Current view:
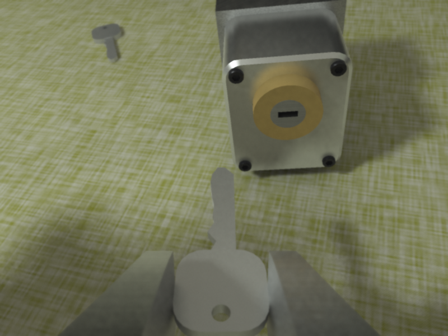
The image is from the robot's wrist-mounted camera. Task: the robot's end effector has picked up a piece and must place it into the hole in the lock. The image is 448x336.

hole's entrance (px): (287, 114)
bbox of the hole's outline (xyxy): [277, 110, 298, 117]
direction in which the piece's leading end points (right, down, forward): [0.00, -0.66, 0.75]
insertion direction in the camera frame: [0.03, -0.72, 0.69]
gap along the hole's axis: 37.5 mm
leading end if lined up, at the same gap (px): (297, 190)
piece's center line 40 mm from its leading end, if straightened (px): (215, 295)
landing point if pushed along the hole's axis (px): (224, 95)
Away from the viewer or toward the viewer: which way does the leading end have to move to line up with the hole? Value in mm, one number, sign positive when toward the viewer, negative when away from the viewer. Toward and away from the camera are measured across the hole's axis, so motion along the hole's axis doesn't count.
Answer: -10.3
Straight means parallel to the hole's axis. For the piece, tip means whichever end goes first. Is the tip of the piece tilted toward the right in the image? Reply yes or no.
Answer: no
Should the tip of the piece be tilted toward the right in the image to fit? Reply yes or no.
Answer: yes
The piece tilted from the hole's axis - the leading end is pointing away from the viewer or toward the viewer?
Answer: away
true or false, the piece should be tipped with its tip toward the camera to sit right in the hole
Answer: true
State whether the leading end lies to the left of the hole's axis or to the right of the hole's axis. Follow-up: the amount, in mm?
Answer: left, 22.9 mm
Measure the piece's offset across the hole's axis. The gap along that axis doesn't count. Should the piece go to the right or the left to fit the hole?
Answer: It should go to the right.
